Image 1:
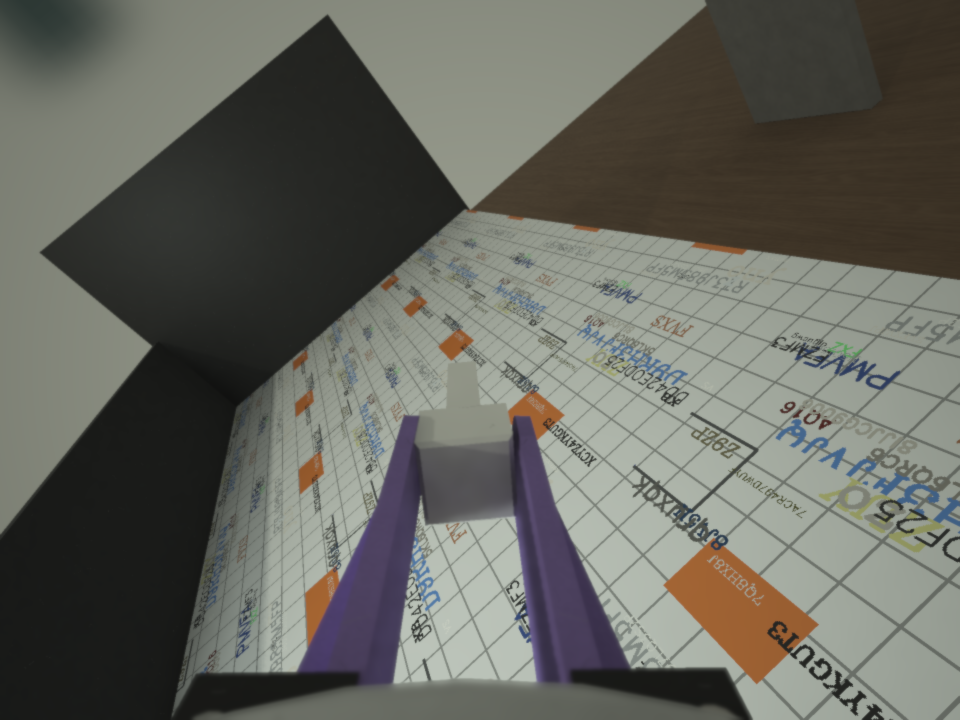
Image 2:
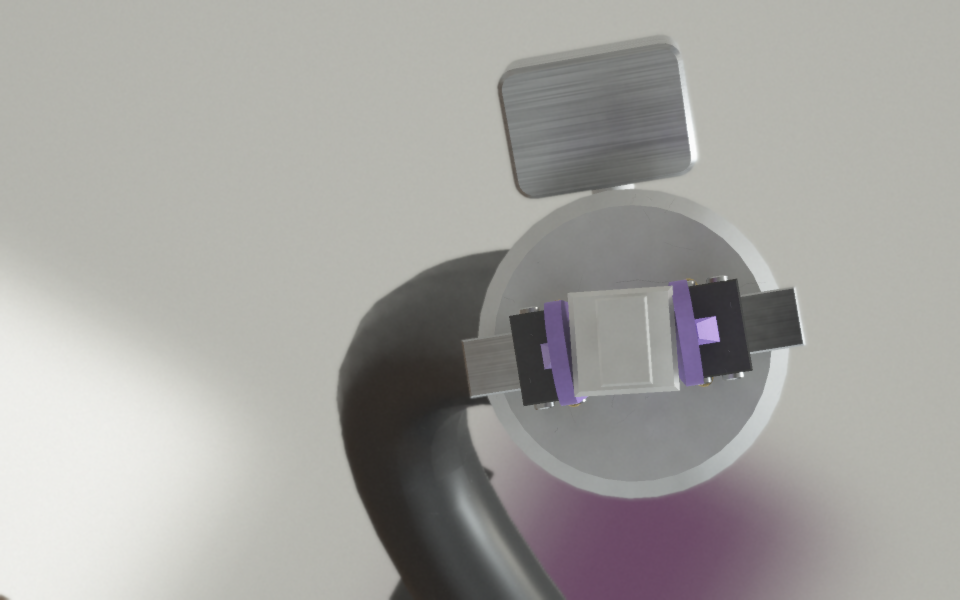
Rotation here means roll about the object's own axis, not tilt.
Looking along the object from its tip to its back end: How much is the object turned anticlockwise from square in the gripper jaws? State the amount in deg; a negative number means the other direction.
-5
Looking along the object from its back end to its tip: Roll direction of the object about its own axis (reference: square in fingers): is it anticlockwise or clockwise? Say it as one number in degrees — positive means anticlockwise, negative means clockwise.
5
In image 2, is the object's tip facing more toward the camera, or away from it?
Toward
